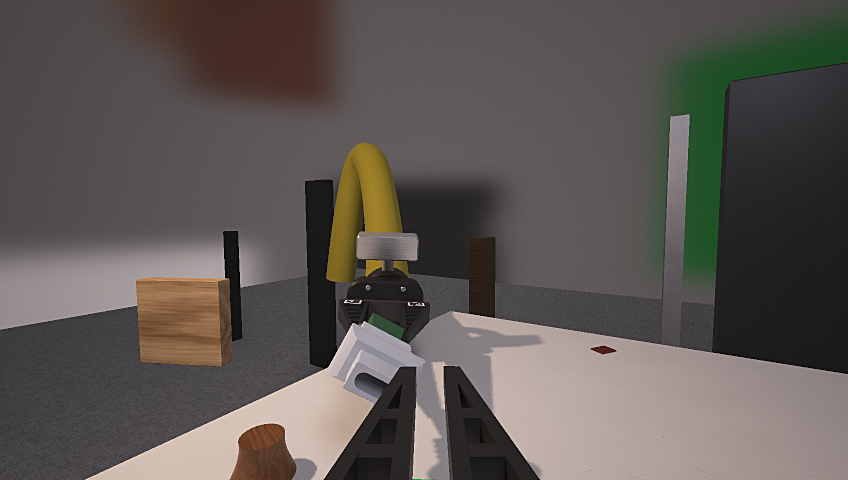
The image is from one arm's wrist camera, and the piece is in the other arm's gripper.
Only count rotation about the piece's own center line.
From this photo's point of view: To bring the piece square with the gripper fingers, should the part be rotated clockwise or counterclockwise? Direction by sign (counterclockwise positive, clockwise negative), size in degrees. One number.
26

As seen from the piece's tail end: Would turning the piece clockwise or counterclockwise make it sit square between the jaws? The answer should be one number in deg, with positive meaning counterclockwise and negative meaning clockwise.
-26

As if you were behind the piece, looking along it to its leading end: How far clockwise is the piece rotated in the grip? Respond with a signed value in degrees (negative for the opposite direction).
-26

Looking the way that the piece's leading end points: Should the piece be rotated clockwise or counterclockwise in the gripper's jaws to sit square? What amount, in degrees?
26 degrees clockwise
